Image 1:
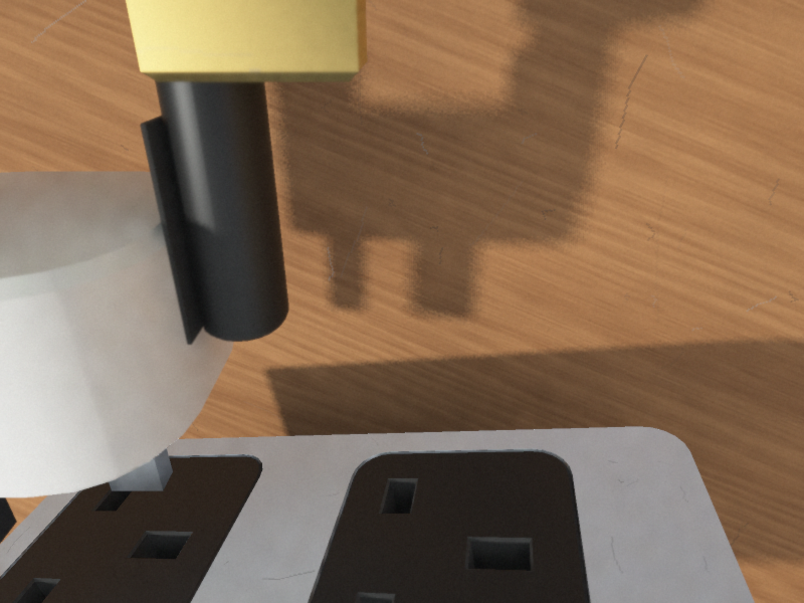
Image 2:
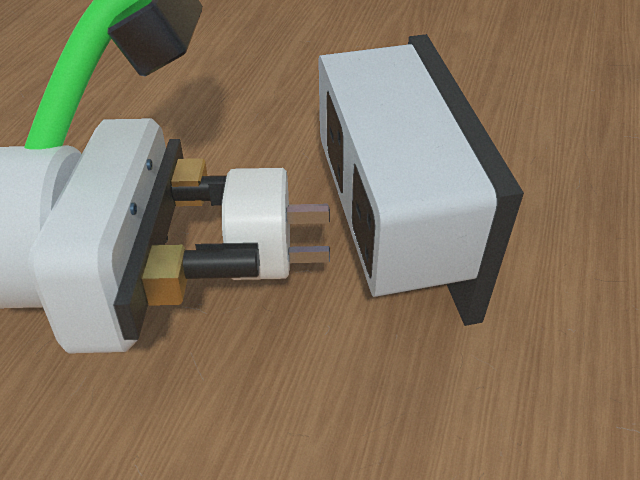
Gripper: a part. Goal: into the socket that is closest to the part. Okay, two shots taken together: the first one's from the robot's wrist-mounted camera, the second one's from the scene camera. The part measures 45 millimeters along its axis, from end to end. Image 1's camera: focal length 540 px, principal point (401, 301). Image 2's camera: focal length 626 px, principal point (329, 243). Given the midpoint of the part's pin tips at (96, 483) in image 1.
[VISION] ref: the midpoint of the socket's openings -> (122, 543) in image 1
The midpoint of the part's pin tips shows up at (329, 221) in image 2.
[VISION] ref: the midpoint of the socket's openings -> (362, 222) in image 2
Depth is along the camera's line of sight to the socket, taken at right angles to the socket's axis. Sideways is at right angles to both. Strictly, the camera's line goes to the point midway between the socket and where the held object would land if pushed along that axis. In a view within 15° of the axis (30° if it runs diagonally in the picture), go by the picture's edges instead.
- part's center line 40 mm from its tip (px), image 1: (12, 248)
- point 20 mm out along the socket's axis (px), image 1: (72, 454)
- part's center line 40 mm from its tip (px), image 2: (240, 223)
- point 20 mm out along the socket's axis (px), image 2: (319, 229)
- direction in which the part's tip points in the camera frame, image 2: [1.00, -0.02, 0.02]
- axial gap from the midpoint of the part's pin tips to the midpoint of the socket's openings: 14.8 mm
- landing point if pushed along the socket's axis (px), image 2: (360, 216)
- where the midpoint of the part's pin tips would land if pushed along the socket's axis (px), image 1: (132, 548)
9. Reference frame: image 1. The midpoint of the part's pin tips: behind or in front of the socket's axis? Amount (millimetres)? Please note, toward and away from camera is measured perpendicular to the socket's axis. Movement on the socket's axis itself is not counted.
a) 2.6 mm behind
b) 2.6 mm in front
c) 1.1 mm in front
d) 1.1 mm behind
b
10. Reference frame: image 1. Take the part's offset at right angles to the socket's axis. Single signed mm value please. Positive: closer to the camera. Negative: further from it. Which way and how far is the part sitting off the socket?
2.6
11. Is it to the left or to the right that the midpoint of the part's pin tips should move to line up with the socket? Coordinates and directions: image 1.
left
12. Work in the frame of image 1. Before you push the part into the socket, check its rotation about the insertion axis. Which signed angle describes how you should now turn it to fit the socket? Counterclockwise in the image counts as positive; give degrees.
-10°
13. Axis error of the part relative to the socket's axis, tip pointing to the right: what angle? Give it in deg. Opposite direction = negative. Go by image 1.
-6
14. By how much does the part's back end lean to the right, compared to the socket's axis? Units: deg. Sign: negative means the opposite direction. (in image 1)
6
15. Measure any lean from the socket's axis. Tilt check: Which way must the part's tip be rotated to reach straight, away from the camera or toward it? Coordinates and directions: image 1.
The tip must be rotated 9° toward the camera.
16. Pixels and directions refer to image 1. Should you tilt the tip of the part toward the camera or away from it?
toward
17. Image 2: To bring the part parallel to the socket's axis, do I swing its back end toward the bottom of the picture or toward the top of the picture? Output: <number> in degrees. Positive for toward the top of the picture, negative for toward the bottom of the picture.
-8
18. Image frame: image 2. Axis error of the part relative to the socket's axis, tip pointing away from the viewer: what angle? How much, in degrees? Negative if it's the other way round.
-7
